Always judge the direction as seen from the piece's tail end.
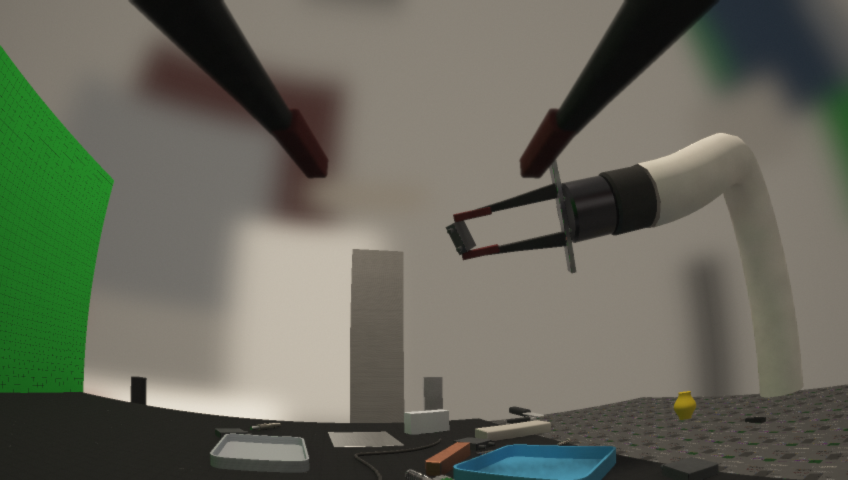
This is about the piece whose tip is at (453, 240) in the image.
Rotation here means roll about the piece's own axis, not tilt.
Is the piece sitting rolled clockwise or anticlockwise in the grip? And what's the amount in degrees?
16° clockwise
